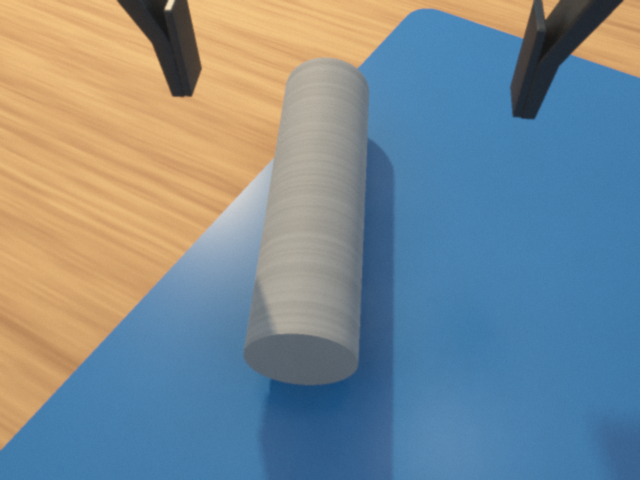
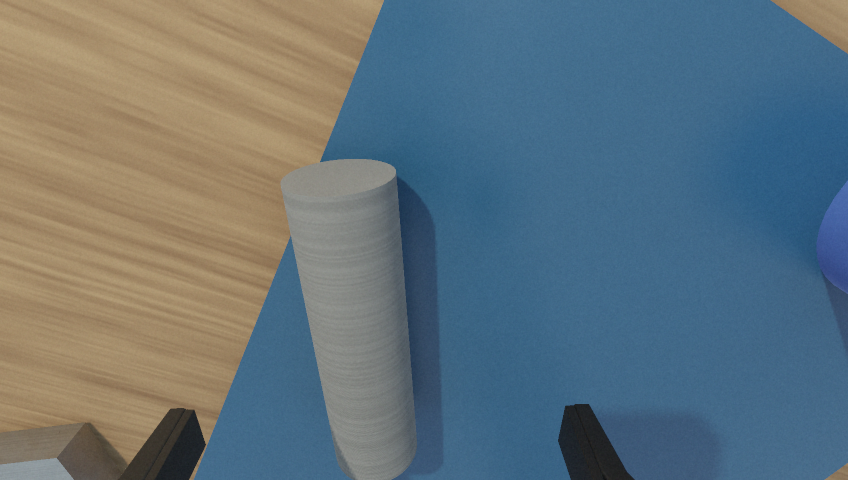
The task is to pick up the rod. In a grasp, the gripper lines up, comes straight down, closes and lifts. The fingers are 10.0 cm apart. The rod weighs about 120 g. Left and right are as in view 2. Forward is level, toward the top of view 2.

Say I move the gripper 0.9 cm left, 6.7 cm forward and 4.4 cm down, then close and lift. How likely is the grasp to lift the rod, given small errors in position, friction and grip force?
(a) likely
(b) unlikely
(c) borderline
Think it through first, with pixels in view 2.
Open fingertips: [182, 146] and [517, 146]
Their height above the table: 2.3 cm
Way in: clear.
Between the pads: nothing. They close 0.3 cm to the side of it.
Answer: b

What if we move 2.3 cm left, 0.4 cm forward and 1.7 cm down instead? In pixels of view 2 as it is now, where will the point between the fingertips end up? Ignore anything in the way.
[311, 370]

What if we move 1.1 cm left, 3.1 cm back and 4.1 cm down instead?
[365, 392]

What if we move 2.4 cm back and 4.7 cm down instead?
[392, 368]

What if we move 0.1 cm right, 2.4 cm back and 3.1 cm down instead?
[392, 398]

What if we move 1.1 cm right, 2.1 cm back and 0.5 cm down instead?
[420, 456]

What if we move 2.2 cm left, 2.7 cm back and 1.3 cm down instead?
[322, 449]
